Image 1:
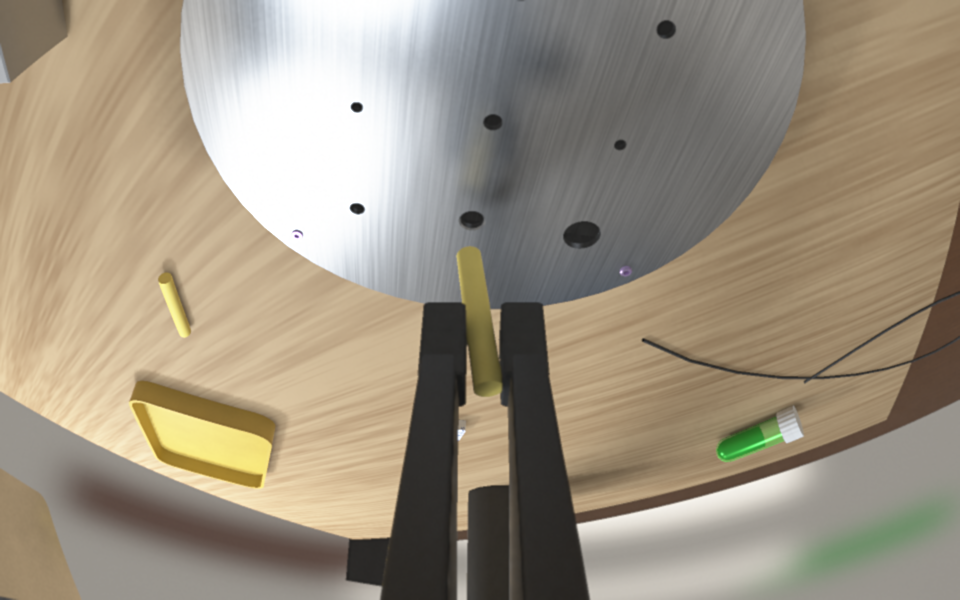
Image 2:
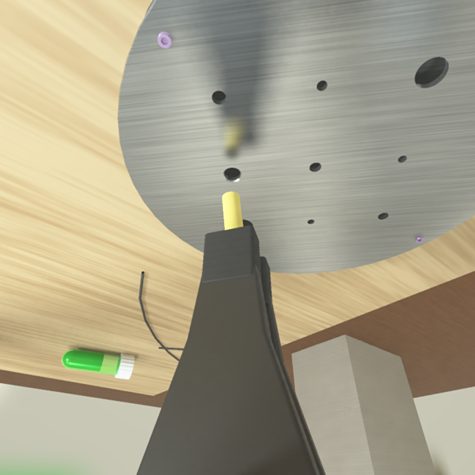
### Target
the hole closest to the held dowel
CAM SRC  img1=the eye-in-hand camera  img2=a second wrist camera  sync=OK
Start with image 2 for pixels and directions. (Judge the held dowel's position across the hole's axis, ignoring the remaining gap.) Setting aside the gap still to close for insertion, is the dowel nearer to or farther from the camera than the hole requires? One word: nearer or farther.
nearer
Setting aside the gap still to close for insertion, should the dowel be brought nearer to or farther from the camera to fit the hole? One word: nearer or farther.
farther
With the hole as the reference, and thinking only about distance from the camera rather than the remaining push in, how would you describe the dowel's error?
Closer to the camera than the target
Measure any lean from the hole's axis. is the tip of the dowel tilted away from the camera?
no
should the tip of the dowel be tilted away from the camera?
yes
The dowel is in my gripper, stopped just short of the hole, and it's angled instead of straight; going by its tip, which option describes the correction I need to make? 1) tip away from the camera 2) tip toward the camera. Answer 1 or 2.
1
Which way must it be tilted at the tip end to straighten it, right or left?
right
